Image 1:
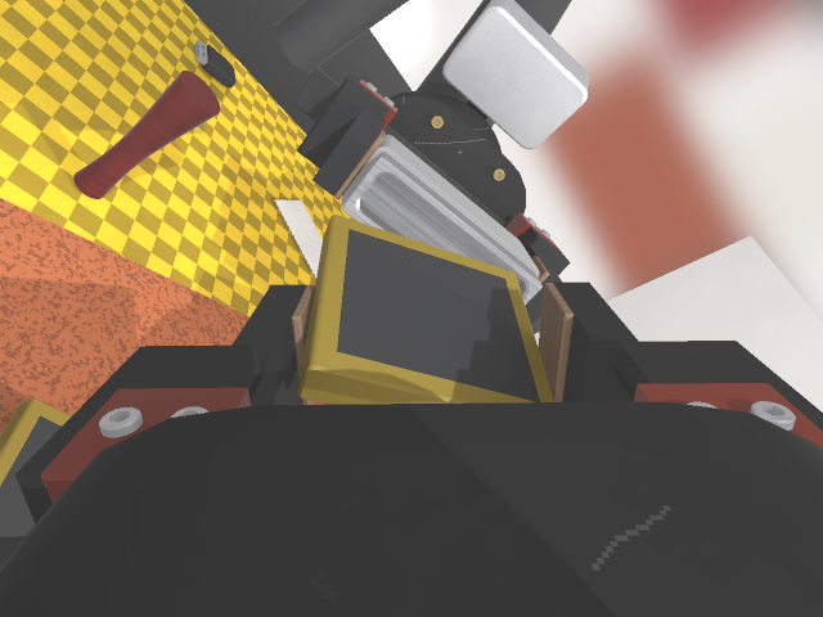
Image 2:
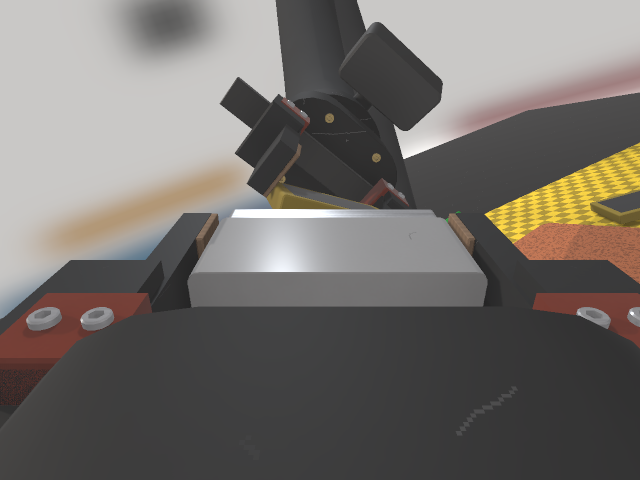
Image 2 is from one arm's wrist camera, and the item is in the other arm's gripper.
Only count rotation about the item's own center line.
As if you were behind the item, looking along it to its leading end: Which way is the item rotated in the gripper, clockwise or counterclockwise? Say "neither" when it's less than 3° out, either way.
Clockwise
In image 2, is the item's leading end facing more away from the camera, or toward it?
Toward
